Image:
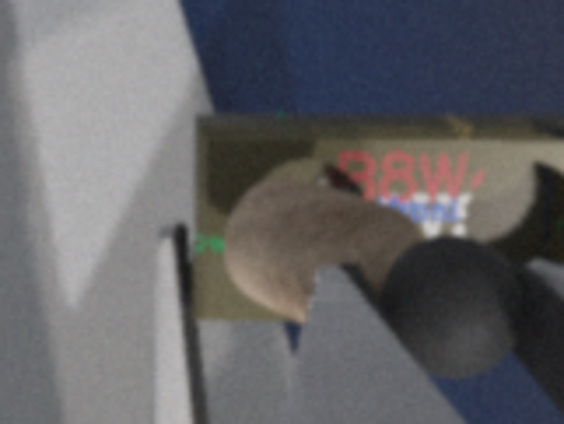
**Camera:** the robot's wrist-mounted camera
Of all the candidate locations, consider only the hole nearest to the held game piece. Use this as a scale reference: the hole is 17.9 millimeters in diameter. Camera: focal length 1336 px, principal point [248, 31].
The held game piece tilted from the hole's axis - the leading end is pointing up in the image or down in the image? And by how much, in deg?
Down, 1 degree
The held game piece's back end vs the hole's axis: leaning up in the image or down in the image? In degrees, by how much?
Up, 1 degree
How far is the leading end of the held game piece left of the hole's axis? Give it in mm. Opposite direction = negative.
4.8
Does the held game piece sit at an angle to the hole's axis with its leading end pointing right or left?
Left
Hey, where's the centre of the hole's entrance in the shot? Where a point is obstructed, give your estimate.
[307, 221]
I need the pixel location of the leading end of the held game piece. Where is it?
[279, 239]
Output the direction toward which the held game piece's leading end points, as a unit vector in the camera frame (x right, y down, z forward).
[-0.46, -0.05, 0.89]
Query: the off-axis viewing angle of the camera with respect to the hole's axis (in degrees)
13 degrees
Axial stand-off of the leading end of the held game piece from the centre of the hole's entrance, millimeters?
Hard to tell when looking along the axis: about 0 to 17 mm. A look from the side would help.
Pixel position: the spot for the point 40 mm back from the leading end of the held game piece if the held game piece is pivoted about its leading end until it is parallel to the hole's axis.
[306, 324]
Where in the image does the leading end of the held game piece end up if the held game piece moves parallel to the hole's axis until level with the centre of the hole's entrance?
[274, 223]
